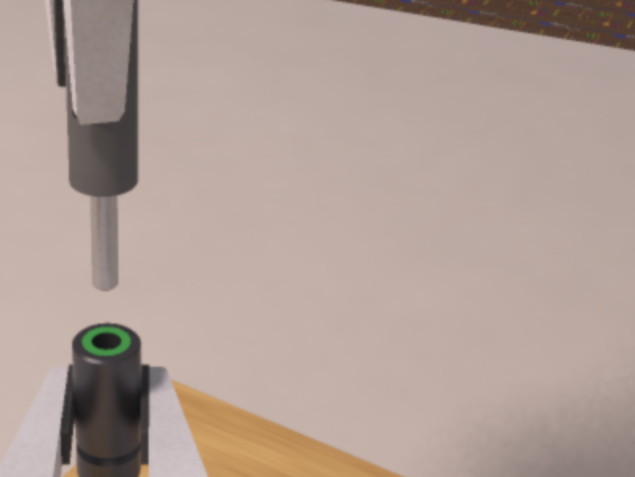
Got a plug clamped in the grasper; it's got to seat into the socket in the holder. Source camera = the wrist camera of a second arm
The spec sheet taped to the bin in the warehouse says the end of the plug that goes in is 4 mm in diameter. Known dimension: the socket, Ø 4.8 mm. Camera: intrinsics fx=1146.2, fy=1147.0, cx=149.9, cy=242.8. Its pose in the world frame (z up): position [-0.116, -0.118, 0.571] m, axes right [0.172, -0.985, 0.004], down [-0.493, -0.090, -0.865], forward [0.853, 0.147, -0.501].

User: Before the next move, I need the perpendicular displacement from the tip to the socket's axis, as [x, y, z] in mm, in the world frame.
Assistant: [-0.1, 0.0, 0.0]
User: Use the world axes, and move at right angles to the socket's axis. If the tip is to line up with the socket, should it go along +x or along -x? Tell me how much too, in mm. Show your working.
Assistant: Move right ≈ 0.0 mm, along [0.22, -0.98, 0.00]
Move to the far side ≈ -0.1 mm, along [0.98, 0.22, 0.02]
x: 0.0 × 0.22 + -0.1 × 0.98 = -0.1 mm
Answer: -x, 0.1 mm
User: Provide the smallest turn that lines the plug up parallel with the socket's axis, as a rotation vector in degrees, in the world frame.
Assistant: [0, 0, 0]
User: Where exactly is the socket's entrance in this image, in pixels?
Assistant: (106, 341)
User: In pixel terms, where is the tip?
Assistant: (105, 286)
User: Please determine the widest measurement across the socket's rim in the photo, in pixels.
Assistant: 30 px
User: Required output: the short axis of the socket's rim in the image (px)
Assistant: 18 px
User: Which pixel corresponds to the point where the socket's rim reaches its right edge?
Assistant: (121, 340)
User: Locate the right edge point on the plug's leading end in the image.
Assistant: (114, 286)
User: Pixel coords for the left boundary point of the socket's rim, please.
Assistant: (91, 341)
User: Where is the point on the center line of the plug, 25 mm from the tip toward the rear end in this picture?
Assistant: (102, 135)
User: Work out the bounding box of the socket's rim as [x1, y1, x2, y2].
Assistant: [91, 332, 121, 350]
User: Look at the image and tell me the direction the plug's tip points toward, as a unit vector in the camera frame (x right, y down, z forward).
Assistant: [-0.01, 0.86, 0.52]
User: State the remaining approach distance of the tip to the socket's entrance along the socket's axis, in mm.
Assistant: 10.1 mm
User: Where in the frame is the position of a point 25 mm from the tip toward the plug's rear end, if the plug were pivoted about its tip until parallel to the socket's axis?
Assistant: (102, 135)
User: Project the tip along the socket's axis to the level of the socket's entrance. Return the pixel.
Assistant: (106, 341)
